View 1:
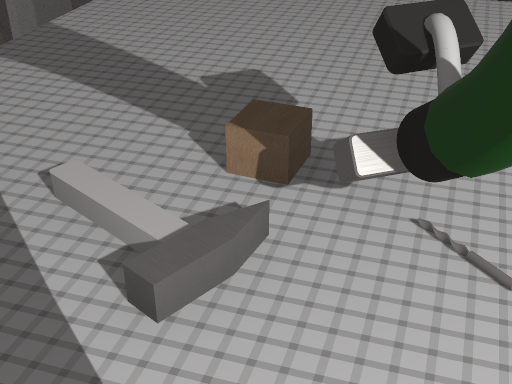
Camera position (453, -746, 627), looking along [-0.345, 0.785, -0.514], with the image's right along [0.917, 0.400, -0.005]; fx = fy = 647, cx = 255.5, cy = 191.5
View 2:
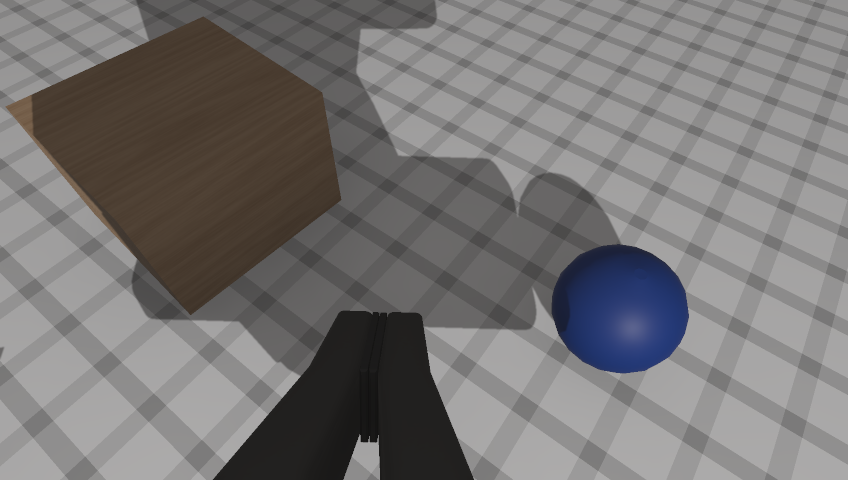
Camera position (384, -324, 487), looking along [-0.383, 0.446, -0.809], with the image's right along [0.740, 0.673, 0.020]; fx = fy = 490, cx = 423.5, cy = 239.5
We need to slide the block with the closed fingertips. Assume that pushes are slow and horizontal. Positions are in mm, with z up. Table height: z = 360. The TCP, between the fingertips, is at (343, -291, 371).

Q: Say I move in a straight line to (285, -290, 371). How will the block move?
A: It slides along with almost no turn.

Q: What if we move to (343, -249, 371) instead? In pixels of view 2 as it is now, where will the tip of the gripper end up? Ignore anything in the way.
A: (483, 245)
